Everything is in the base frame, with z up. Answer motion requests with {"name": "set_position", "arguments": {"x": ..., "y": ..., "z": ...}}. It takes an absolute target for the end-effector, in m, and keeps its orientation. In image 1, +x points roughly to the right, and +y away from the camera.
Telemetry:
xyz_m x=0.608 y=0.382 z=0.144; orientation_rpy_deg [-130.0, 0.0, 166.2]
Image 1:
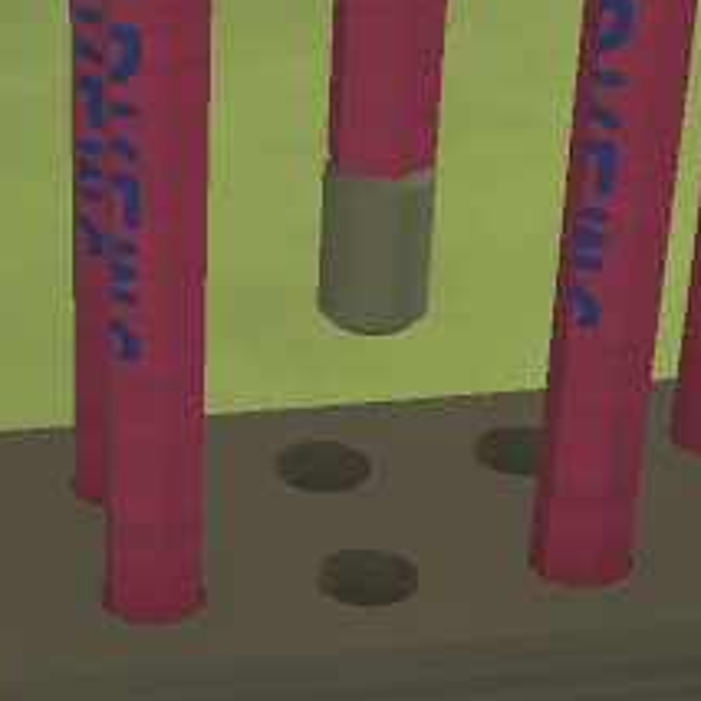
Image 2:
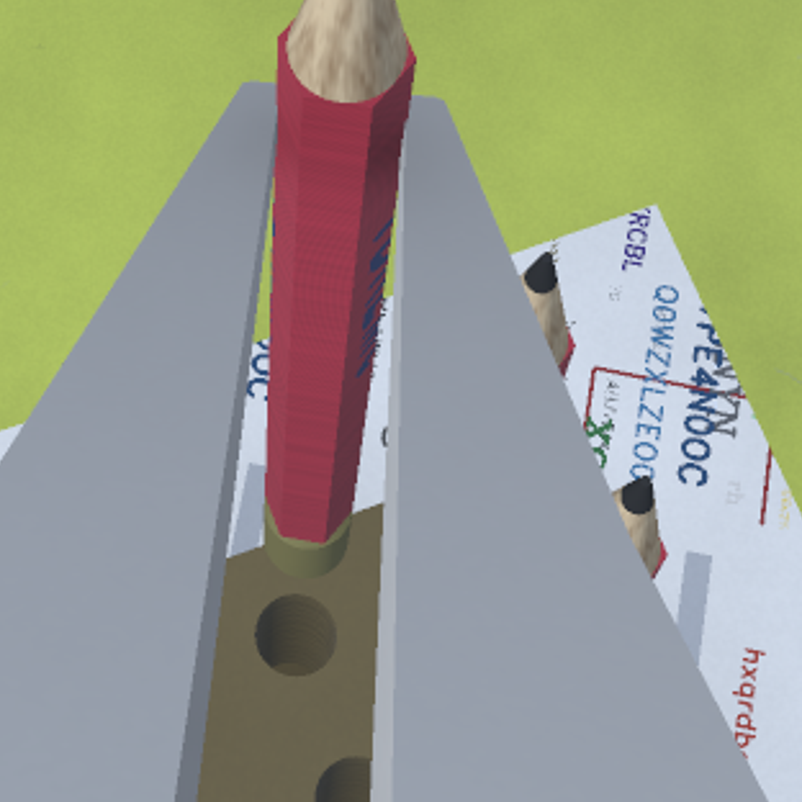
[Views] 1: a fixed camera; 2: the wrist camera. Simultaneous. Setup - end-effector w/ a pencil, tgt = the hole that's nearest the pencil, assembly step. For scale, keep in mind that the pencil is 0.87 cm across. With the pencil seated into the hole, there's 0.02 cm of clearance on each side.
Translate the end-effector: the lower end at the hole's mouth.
{"name": "set_position", "arguments": {"x": 0.609, "y": 0.386, "z": 0.117}}
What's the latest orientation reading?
[-130.0, 0.0, 166.2]
